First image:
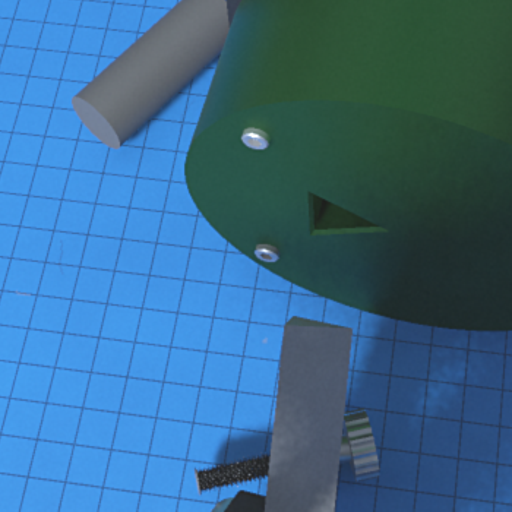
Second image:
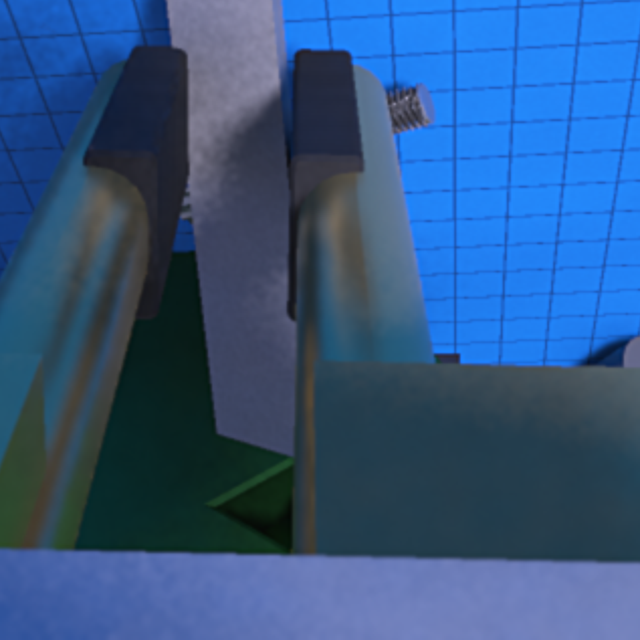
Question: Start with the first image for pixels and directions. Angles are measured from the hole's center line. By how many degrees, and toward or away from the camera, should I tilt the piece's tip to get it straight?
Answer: 31 degrees, away from the camera.

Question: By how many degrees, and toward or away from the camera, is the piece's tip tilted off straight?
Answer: 31 degrees, toward the camera.

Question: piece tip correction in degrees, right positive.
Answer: 9

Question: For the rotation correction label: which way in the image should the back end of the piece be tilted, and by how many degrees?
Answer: Left, 9°

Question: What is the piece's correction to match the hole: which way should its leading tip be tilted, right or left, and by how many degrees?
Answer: Right, 9 degrees

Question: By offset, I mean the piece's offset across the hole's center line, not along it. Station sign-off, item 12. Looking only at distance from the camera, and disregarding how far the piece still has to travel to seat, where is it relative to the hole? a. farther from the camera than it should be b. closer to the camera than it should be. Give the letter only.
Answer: a

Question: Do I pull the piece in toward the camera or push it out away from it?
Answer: Pull it in toward the camera, 0.8 mm.
